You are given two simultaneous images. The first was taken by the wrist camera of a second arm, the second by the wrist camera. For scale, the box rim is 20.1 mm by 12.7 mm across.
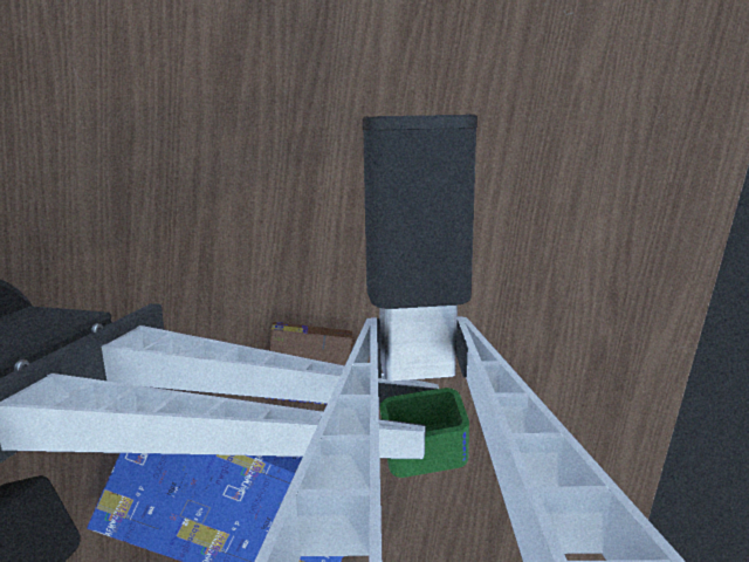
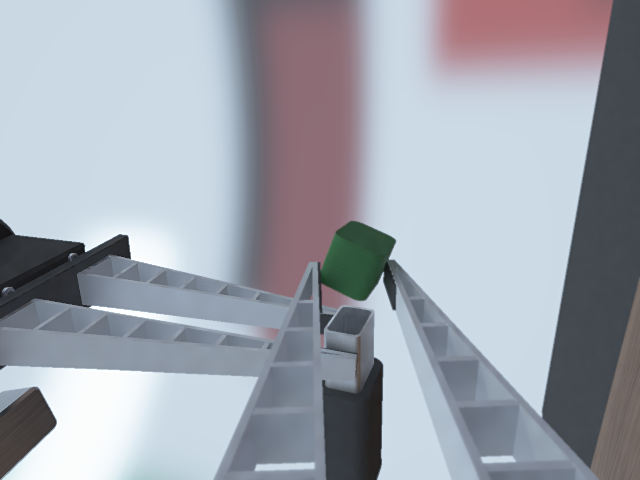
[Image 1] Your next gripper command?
Swing the gripped box lid's rear end 3 degrees left and 21 degrees to the near side, pivoting on its leading end. Move the gripped box lid 1.8 mm left. Then guide it straight on.

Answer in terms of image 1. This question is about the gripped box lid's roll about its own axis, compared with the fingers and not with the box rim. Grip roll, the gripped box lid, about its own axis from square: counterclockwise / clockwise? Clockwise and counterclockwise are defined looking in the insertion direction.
clockwise
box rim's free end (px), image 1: (417, 369)
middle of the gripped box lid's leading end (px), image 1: (423, 413)
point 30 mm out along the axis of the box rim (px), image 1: (417, 460)
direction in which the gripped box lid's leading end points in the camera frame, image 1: [-0.09, -0.80, -0.60]
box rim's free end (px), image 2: (350, 320)
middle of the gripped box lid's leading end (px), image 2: (349, 280)
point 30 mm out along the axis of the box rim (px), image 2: (349, 237)
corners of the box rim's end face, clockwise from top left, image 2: (341, 304), (375, 309), (359, 337), (322, 331)
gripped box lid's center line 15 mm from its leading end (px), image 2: (365, 241)
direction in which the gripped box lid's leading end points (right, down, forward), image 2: [-0.33, 0.88, 0.34]
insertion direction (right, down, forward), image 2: [0.03, 0.94, 0.34]
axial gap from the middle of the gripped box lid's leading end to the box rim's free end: 13.9 mm
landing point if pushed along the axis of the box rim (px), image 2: (349, 317)
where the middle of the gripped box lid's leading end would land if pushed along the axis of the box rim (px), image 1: (423, 369)
